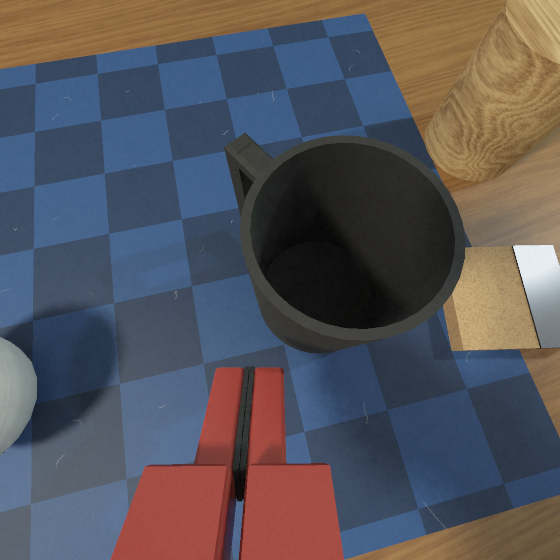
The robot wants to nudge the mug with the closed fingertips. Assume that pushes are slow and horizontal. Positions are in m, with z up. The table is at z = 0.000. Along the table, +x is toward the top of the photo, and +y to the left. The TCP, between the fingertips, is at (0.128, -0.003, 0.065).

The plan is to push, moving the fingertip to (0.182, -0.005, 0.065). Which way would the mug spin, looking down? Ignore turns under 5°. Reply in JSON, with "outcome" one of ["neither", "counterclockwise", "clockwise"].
{"outcome": "clockwise"}
